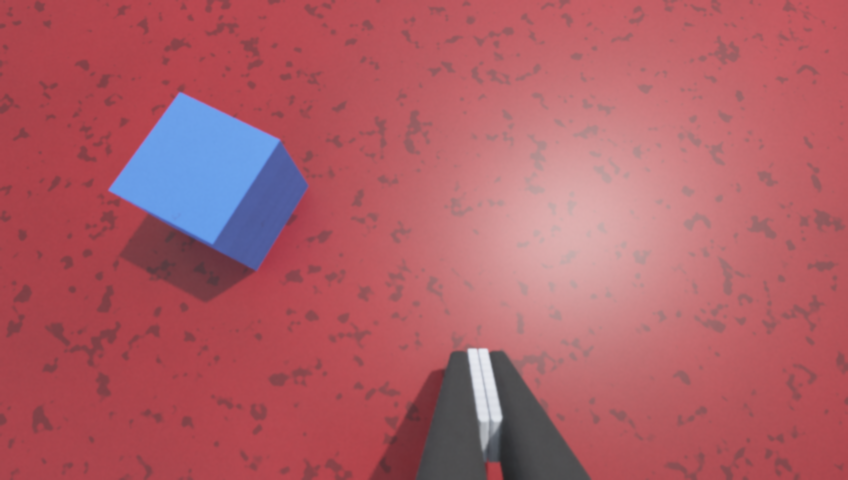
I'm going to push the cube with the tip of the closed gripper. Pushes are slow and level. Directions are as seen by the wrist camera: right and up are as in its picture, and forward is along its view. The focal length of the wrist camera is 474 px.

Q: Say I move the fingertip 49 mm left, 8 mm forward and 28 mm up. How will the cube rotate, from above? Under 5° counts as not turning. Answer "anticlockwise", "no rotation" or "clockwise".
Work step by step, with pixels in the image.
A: The push goes from [476, 367] to [244, 227].
In the image, it goes mostly left.
The center of mass is at [221, 187]. Projected to the push's height, it's at [229, 195].
The push's line passes below the center of mass.
Pushing left, below the center of mass, turns it clockwise.
Answer: clockwise

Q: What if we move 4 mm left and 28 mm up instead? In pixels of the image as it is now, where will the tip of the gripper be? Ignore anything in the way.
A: [458, 225]
